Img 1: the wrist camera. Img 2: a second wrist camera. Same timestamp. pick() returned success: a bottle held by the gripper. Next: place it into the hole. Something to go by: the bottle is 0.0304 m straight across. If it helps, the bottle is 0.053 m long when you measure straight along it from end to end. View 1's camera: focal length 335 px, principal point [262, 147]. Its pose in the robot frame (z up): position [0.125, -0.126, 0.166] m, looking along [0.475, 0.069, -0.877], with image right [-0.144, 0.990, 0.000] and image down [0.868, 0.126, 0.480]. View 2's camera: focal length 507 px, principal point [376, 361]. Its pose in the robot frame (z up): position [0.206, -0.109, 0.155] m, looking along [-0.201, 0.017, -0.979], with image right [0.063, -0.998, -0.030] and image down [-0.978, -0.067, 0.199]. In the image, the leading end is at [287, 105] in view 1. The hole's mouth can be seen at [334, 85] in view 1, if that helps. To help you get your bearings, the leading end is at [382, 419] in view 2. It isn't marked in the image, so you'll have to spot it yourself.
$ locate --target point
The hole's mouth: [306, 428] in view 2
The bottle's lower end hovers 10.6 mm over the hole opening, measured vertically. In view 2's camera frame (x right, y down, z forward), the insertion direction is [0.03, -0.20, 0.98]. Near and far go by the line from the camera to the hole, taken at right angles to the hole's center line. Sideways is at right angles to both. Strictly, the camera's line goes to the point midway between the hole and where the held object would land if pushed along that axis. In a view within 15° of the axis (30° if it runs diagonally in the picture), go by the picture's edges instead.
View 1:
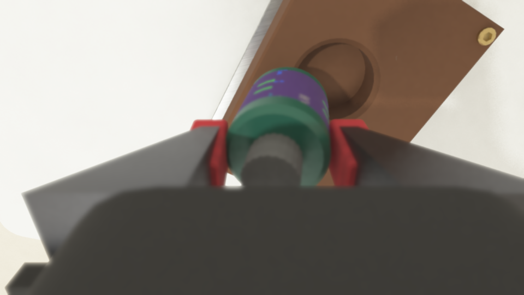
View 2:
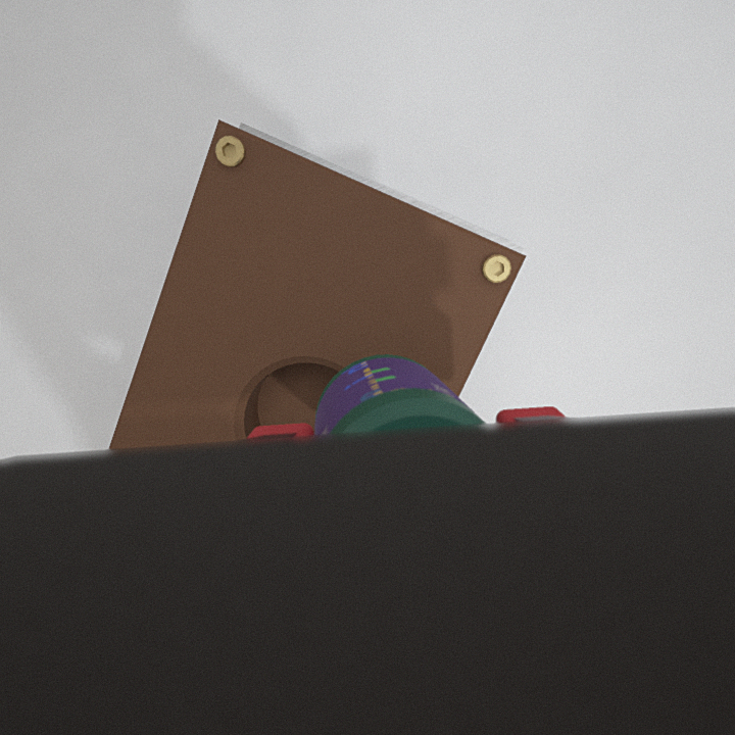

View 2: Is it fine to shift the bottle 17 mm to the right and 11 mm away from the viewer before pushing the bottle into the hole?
Not yet. That move goes the wrong way. Swing the bottle's tail end 8.0° to the left and 3.0° away from the viewer, pivoting on its leading end. Move the bottle 17 mm to the left and 11 mm away from the viewer. Then push it straight in.
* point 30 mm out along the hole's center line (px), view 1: [352, 114]
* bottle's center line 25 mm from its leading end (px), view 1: [281, 133]
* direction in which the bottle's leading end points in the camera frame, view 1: [0.15, -0.47, 0.87]
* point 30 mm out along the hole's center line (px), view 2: [280, 479]
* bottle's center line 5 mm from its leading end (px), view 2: [385, 425]
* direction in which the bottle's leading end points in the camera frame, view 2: [-0.12, -0.19, 0.97]
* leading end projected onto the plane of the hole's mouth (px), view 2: [383, 405]
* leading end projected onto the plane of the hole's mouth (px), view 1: [285, 95]
